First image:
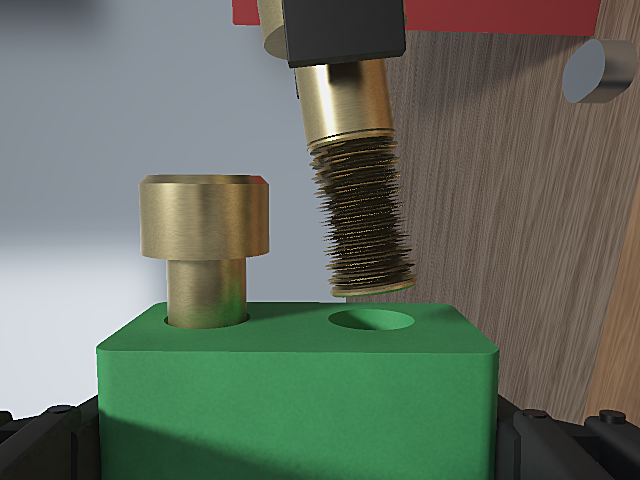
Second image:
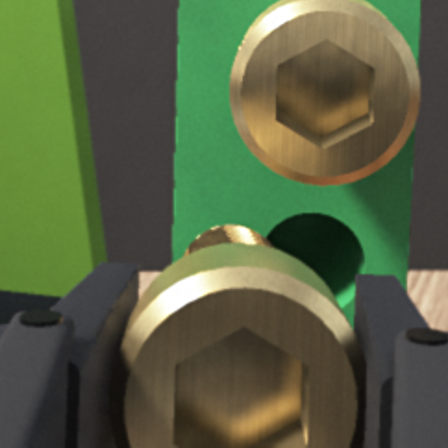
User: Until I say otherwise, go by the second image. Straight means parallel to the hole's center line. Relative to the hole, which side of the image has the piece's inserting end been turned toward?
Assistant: Left

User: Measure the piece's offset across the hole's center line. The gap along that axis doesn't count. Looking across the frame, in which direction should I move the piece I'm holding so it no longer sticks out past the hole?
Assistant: To the right.

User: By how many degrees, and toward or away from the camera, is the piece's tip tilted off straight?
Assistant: 9 degrees, away from the camera.

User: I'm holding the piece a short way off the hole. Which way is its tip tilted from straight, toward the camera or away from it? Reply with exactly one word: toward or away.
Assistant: away
